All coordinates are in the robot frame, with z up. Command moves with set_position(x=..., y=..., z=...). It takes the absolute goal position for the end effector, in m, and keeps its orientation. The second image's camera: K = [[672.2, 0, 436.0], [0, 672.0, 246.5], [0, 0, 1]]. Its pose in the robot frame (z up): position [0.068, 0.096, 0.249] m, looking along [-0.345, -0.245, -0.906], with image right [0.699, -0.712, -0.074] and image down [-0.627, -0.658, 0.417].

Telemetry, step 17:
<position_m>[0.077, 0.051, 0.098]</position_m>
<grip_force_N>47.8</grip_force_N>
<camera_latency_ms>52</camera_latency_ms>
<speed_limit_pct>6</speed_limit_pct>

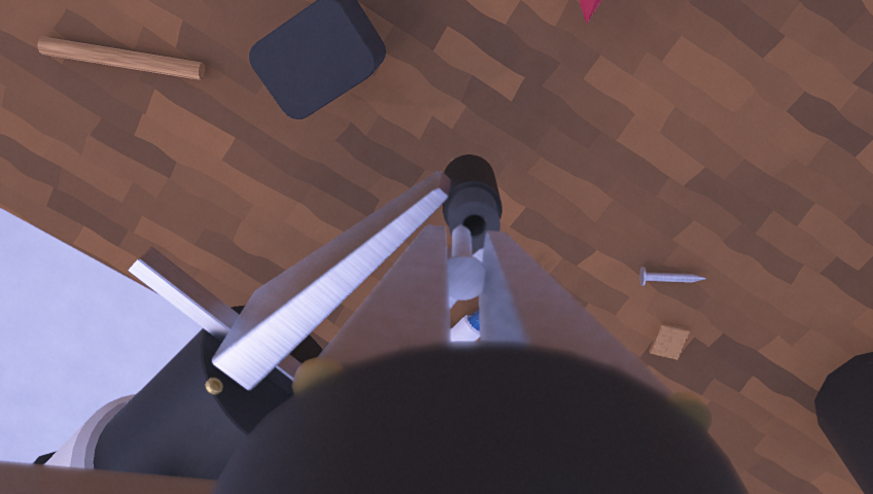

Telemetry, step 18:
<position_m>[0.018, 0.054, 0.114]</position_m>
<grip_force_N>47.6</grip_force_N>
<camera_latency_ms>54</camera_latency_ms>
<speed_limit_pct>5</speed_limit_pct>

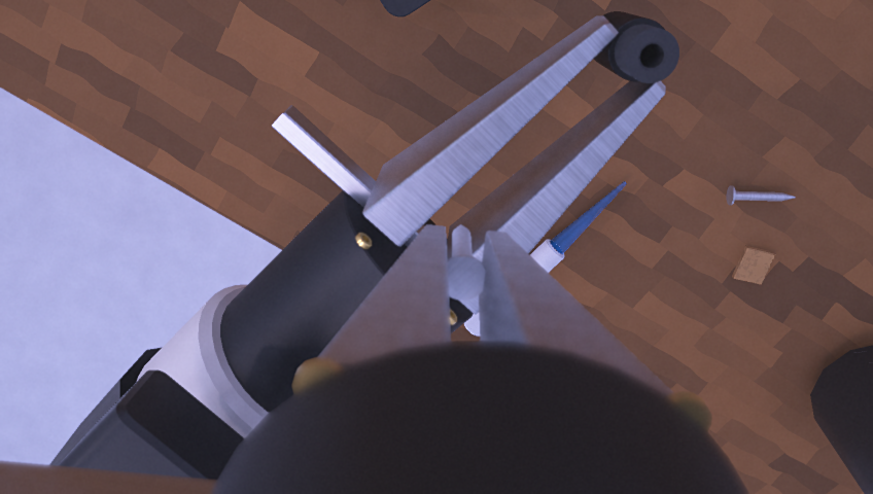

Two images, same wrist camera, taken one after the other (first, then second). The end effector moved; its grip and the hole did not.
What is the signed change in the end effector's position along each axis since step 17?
[-0.059, 0.003, 0.016]
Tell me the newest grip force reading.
47.6 N
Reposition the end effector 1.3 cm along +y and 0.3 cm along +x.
set_position(x=0.021, y=0.067, z=0.114)
